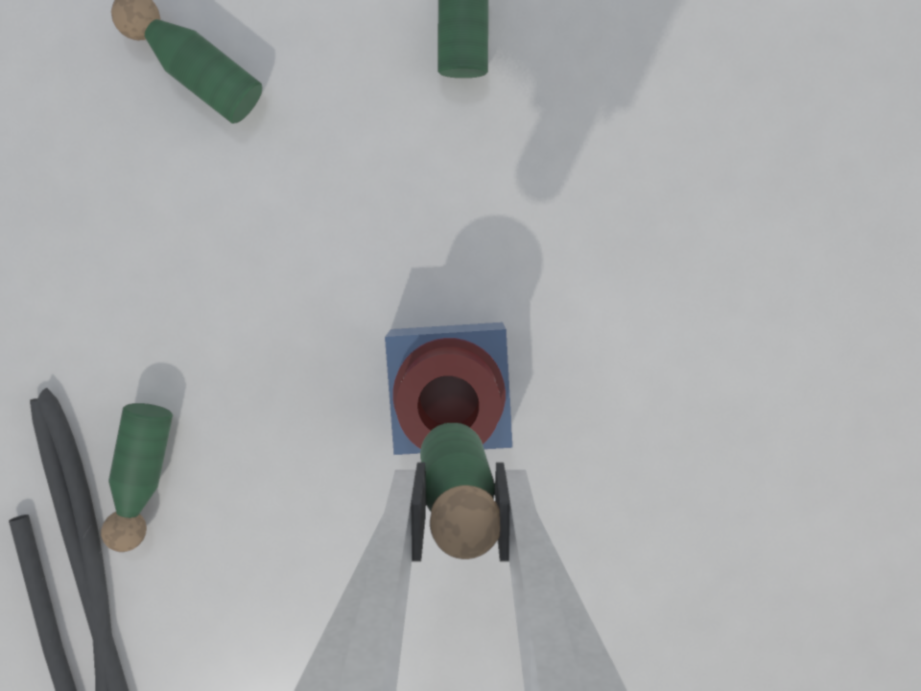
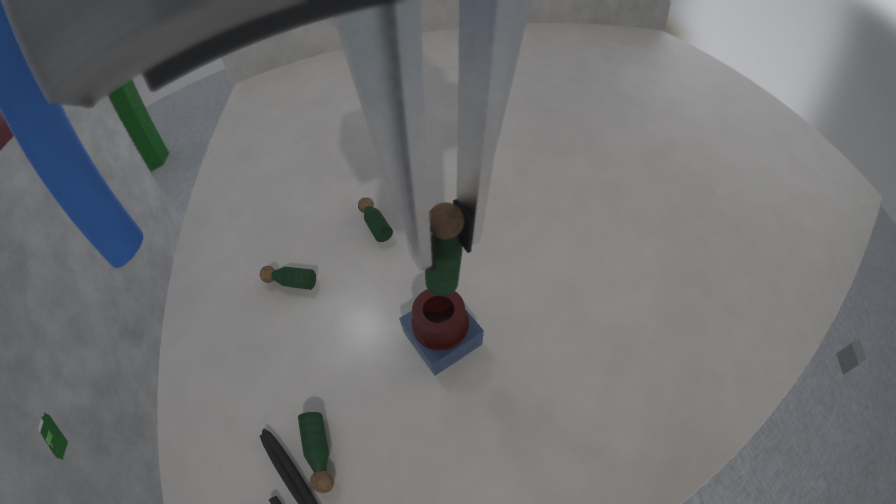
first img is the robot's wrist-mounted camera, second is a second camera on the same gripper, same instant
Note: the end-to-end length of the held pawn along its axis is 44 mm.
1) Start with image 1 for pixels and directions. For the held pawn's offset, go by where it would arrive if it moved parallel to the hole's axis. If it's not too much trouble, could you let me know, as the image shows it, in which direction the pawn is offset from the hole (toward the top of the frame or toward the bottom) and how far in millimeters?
Toward the bottom of the frame, 4.4 mm
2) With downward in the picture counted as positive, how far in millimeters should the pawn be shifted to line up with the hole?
-4.4 mm
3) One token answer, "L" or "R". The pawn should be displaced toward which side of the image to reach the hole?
L
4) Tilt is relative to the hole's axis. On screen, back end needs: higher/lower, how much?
Higher, 3°
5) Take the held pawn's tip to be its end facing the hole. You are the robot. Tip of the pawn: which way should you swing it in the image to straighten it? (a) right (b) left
a
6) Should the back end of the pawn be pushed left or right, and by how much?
Left, 4°
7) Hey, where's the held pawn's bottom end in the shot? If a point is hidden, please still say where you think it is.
(451, 452)
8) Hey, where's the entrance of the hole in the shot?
(448, 406)
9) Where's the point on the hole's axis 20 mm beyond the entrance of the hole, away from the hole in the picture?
(447, 424)
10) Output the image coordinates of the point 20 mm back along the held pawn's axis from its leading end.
(458, 485)
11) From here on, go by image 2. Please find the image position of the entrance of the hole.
(438, 308)
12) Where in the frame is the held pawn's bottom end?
(441, 282)
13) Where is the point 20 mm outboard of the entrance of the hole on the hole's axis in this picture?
(435, 287)
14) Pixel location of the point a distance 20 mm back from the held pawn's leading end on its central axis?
(443, 253)
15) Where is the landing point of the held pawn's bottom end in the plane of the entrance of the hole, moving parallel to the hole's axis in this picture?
(445, 314)
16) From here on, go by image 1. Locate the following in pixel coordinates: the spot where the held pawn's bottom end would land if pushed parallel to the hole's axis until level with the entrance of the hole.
(453, 423)
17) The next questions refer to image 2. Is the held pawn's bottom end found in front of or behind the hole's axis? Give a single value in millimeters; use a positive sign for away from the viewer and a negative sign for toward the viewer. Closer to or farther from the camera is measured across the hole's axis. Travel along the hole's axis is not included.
-3.5
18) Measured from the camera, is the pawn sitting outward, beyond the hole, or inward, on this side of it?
Inward
